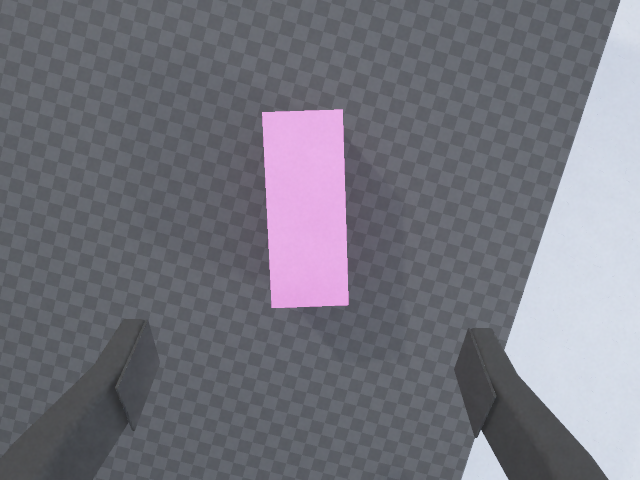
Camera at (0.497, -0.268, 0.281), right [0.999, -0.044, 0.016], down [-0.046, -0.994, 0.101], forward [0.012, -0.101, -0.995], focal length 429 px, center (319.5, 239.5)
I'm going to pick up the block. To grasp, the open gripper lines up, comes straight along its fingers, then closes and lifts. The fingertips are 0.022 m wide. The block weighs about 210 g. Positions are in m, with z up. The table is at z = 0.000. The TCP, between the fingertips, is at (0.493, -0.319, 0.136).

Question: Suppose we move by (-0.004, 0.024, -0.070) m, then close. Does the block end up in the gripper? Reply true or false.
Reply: false

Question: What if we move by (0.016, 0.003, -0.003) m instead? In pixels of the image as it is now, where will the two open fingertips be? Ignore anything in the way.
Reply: (204, 327) and (502, 334)

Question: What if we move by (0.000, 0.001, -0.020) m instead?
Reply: (173, 321) and (443, 328)

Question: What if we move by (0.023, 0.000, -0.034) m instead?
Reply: (238, 311) and (486, 318)

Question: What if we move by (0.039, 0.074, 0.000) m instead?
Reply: (253, 116) and (573, 127)

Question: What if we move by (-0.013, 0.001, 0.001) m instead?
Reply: (114, 342) and (423, 350)

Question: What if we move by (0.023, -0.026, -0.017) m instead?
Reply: (236, 390) and (505, 396)

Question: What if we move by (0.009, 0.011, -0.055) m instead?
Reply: (214, 279) and (438, 285)

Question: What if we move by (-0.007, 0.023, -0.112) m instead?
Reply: (207, 241) and (384, 247)
